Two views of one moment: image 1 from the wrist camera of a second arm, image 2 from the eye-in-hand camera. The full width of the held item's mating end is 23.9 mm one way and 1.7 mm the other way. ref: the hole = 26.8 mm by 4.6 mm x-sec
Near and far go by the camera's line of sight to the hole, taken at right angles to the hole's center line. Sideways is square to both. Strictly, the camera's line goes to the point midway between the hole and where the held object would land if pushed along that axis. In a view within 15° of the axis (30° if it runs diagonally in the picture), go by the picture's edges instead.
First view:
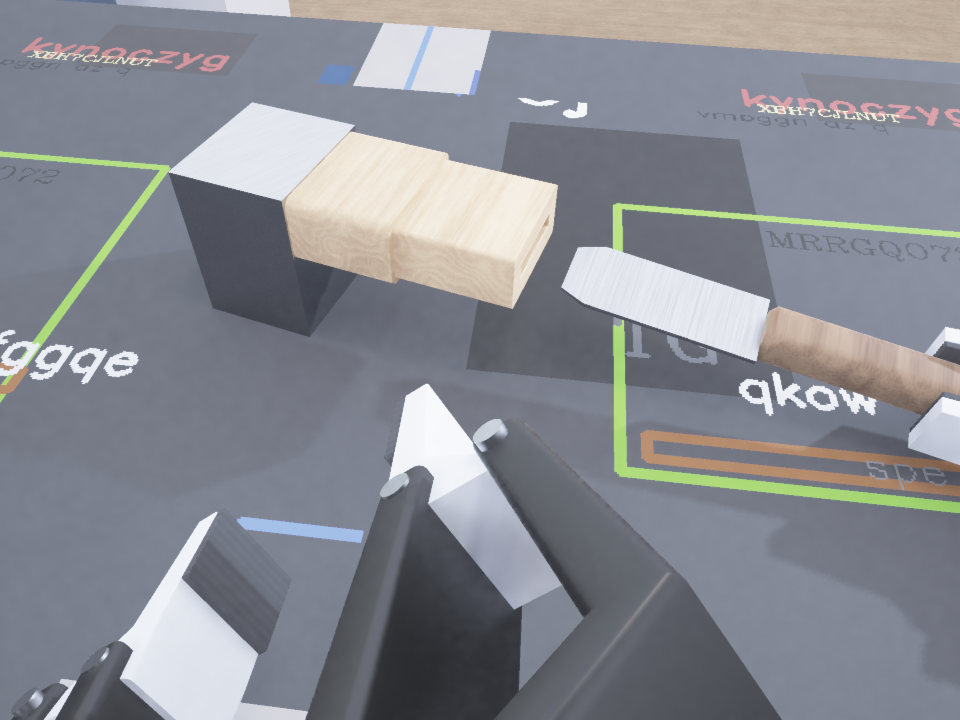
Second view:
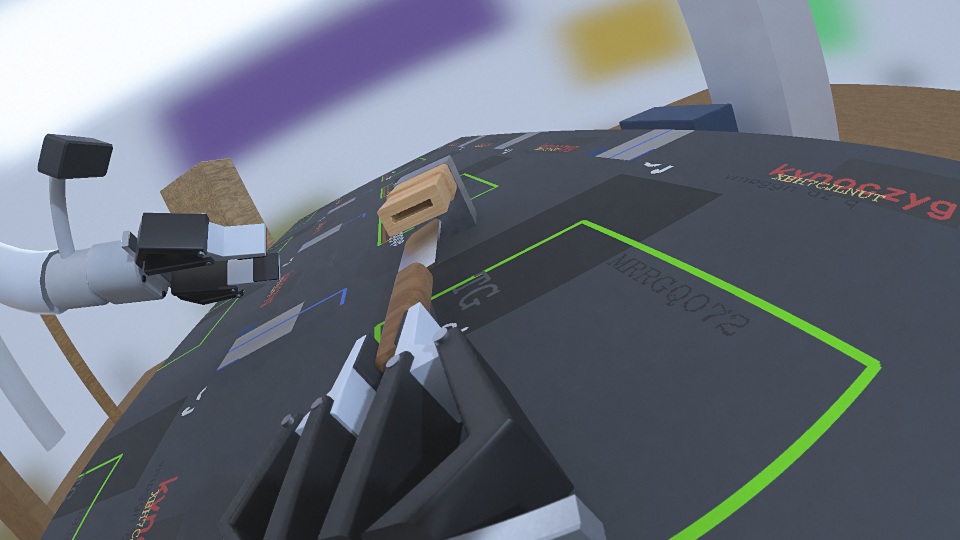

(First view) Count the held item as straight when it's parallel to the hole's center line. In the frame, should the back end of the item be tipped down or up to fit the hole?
up

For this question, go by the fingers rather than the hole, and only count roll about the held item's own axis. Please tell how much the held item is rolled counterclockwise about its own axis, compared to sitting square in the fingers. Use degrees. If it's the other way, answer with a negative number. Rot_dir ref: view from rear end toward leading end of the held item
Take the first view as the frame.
0

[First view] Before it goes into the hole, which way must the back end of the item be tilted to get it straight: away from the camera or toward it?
The back end must be tilted 4° toward the camera.

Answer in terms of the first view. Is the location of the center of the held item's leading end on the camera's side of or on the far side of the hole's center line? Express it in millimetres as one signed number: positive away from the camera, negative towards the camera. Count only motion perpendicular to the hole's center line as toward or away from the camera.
10.3

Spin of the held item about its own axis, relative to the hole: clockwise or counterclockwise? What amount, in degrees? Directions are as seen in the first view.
counterclockwise, 10°

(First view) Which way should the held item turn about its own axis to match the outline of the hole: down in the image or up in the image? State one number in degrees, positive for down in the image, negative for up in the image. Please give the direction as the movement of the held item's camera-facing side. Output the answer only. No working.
-10
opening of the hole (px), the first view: (535, 245)
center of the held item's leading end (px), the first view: (569, 267)
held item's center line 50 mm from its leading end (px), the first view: (728, 320)
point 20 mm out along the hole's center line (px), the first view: (600, 261)
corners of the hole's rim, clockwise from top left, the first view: (549, 214), (548, 226), (520, 278), (521, 265)
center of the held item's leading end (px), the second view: (424, 226)
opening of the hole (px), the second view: (411, 211)
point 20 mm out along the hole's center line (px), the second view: (406, 220)
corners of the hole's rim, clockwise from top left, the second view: (390, 216), (429, 199), (433, 205), (394, 223)
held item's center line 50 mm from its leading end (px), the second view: (416, 266)
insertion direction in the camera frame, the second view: [0.00, -0.39, 0.92]
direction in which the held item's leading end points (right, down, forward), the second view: [-0.05, -0.47, 0.88]
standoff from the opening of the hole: 10.2 mm
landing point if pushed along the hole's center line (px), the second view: (426, 221)
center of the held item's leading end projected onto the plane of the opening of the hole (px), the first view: (538, 259)

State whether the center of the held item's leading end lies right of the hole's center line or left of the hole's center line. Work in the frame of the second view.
right

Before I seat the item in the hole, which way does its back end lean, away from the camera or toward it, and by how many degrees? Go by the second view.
Away from the camera, by 3 degrees.

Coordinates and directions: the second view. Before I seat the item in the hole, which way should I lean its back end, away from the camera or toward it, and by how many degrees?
Toward the camera, by 3 degrees.
